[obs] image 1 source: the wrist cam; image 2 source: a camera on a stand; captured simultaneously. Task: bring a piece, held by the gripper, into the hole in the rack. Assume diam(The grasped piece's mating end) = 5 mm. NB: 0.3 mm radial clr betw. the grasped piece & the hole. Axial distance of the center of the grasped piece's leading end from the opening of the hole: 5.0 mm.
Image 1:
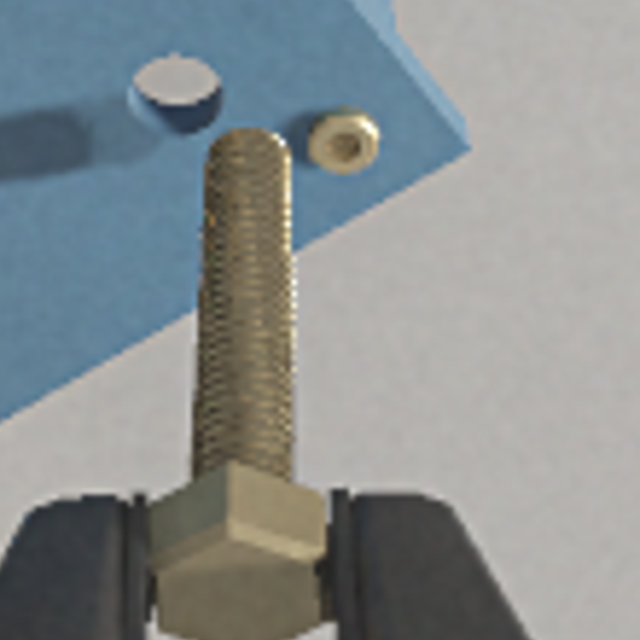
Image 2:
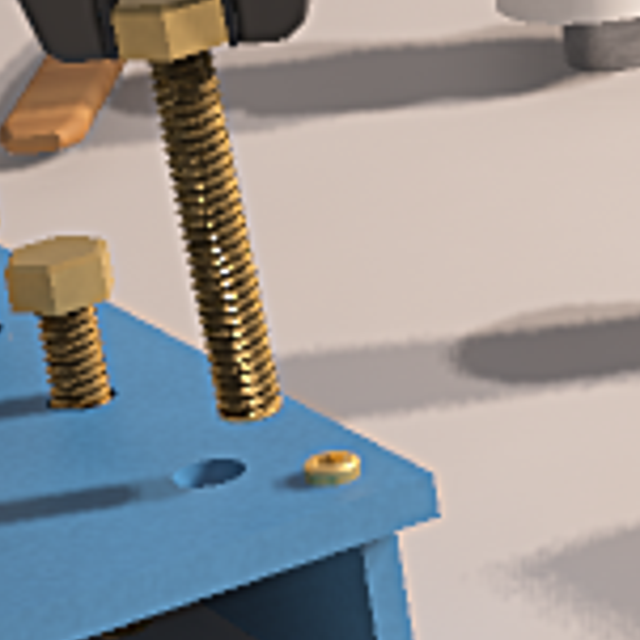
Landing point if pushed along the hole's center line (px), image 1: (247,111)
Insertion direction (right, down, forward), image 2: [0.15, 0.94, 0.32]
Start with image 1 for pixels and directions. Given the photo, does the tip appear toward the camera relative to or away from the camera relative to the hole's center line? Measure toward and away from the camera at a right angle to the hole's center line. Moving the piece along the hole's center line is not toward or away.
Away
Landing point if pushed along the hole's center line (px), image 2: (261,473)
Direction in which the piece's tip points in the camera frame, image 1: [0.02, -0.61, 0.80]
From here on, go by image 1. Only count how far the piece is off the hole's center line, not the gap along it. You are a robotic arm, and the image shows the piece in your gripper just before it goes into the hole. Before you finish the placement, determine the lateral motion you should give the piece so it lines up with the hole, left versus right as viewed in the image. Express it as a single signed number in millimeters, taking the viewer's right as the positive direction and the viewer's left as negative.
-4.1 mm
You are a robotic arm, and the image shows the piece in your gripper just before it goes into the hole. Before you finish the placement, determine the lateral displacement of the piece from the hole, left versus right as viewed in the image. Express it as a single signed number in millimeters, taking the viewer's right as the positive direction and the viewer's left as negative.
+4.1 mm
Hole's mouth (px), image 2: (209,473)
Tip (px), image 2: (250,411)
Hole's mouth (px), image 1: (176,97)
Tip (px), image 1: (248,159)
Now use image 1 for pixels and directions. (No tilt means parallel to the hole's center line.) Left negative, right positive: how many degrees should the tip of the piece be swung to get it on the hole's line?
-2°
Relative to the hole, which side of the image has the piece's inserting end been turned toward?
Right
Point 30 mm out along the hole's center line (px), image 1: (166,454)
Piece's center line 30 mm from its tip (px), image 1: (240,553)
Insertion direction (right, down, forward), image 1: [-0.01, -0.60, 0.80]
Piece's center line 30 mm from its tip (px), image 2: (173,27)
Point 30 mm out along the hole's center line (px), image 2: (143,92)
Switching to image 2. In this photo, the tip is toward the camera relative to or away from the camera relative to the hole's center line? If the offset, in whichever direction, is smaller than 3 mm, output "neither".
neither
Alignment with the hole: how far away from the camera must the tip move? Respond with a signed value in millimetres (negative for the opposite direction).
1.9
